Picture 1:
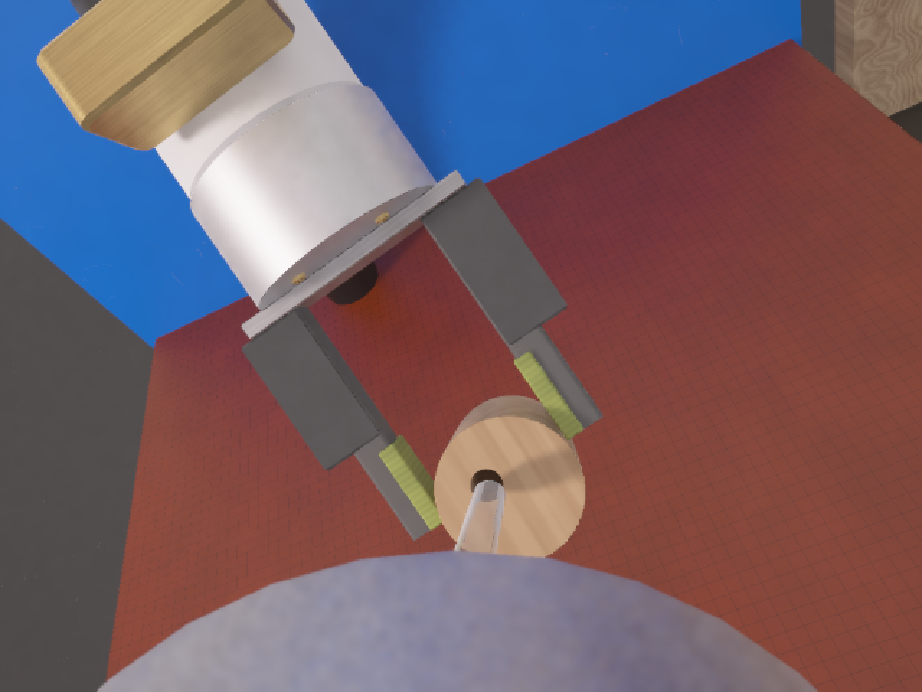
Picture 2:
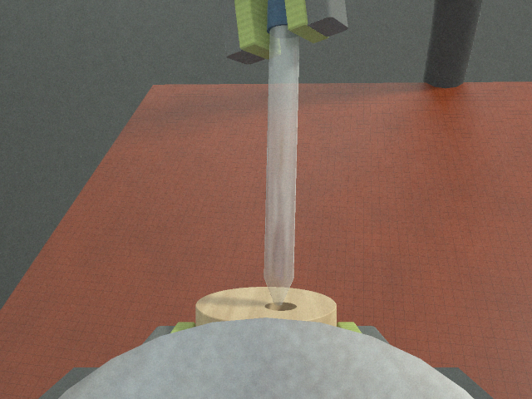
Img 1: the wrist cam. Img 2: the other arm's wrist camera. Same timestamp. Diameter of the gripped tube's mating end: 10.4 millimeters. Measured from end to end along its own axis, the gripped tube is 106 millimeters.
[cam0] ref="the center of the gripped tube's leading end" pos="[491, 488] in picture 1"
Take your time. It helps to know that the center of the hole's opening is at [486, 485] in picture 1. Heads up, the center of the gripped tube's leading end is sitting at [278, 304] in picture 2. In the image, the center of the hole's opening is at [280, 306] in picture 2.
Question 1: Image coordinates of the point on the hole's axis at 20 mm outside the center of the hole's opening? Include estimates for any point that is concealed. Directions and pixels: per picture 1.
[482, 502]
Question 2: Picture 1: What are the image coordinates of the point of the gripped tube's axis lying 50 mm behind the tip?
[478, 540]
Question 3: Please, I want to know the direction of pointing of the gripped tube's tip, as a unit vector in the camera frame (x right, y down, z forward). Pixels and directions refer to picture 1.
[0.11, -0.08, 0.99]
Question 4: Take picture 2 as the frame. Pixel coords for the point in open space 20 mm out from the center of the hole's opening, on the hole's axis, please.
[280, 248]
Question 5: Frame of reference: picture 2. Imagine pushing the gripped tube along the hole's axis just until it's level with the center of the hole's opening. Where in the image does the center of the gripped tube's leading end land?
[278, 305]
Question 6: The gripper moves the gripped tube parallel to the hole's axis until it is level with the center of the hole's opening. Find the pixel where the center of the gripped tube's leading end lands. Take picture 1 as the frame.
[491, 487]
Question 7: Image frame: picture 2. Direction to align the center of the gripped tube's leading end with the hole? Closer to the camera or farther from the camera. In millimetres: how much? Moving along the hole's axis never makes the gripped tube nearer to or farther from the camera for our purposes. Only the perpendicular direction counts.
closer, 1.5 mm
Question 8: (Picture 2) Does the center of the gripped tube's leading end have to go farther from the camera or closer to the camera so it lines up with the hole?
closer
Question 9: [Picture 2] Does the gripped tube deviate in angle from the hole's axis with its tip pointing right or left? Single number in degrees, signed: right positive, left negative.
-1.4
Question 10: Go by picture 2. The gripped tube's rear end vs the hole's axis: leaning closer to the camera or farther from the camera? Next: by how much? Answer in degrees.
farther, 0.3 deg
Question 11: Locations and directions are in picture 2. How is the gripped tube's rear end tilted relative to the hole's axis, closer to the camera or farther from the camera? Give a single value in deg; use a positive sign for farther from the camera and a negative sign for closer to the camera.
+0.3
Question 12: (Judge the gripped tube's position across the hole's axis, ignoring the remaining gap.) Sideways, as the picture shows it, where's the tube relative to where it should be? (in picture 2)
Too far left
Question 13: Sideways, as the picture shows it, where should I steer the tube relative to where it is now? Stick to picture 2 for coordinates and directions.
Further right
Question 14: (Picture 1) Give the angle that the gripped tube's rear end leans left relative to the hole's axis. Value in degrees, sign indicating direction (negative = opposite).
+0.8
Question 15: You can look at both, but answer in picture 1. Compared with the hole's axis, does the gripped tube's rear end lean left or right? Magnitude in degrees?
left, 0.8 deg
